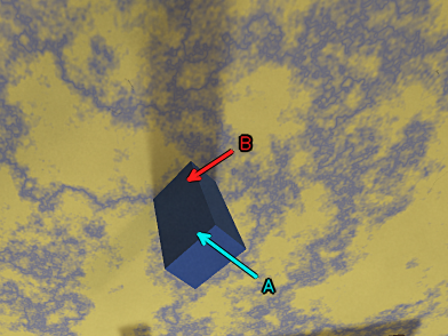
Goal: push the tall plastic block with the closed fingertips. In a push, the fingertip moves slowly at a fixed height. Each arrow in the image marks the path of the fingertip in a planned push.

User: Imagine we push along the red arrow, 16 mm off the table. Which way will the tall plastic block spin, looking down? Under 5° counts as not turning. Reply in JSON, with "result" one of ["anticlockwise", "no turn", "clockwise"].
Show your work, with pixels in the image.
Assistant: The push goes from (231, 151) to (189, 179).
In the image, it goes mostly left.
The center of mass is at (192, 220). Projected to the push's height, it's at (187, 202).
The push's line passes above the center of mass.
Pushing left, above the center of mass, turns it counterclockwise.
Answer: {"result": "anticlockwise"}
